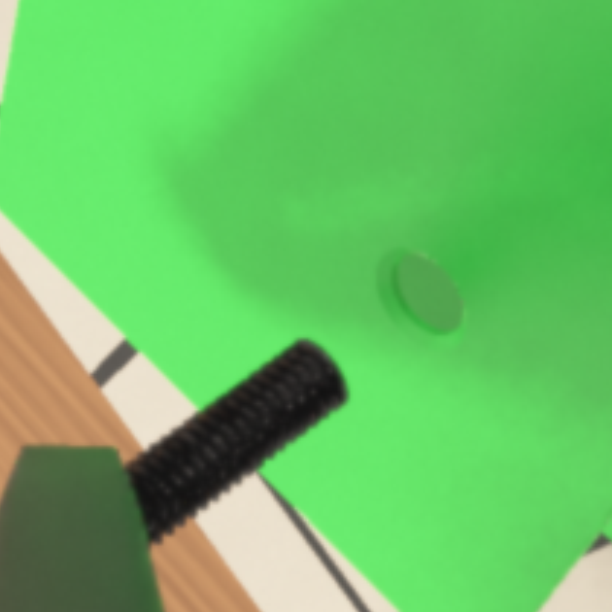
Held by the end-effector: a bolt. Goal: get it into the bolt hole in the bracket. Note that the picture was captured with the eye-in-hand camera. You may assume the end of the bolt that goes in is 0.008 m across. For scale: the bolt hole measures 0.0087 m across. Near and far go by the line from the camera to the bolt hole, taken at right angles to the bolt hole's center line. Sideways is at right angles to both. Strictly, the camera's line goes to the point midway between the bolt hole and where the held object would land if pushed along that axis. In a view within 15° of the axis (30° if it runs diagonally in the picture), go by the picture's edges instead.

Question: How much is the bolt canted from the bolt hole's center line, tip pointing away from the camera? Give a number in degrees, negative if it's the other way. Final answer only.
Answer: -11.2
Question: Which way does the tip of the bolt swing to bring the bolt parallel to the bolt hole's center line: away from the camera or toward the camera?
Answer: Away
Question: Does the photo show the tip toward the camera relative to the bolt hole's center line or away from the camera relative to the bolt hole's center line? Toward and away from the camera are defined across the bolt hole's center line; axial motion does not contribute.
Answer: Away
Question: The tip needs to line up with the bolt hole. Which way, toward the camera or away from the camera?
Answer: Toward
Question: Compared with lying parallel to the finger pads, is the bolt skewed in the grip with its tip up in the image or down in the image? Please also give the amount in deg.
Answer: 21.9 deg up
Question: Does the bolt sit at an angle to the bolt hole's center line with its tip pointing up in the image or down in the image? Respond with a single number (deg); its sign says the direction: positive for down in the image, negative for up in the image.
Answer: -0.3
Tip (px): (323, 370)
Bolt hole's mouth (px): (420, 299)
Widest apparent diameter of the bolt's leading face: 81 px
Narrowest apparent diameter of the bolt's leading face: 32 px
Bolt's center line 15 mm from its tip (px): (201, 459)
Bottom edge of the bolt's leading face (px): (347, 403)
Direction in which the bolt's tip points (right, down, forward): [0.77, -0.51, 0.38]
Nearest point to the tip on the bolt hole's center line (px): (351, 349)
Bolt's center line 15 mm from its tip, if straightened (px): (212, 451)
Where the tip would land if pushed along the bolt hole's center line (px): (391, 321)
